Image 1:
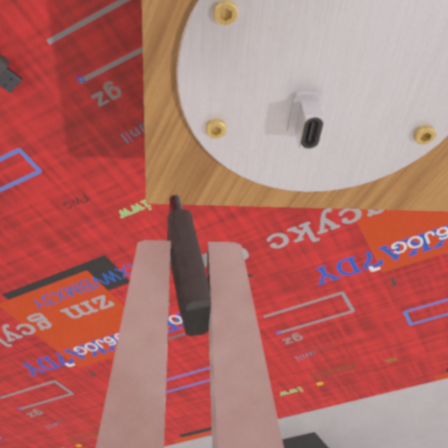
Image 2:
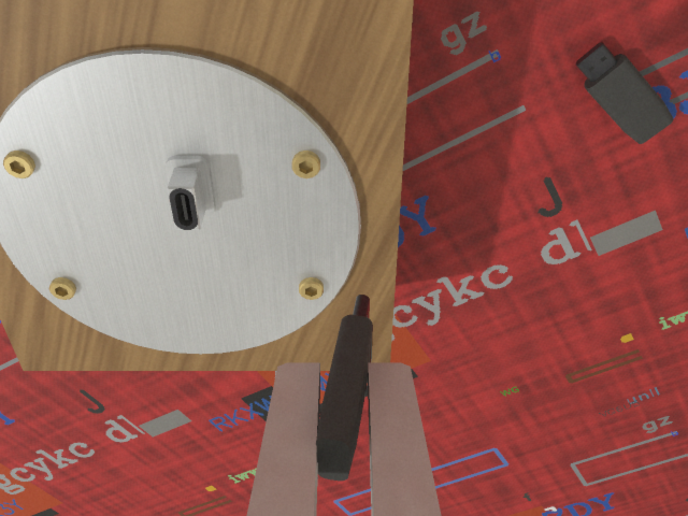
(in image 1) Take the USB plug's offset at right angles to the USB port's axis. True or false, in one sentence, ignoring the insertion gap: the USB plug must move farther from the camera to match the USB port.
True, it must move farther from the camera.
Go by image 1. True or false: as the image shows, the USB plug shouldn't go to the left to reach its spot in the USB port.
True
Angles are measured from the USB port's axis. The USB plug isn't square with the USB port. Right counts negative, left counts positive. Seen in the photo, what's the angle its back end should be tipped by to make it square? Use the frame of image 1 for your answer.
10°
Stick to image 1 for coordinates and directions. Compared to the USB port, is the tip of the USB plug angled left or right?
Left.
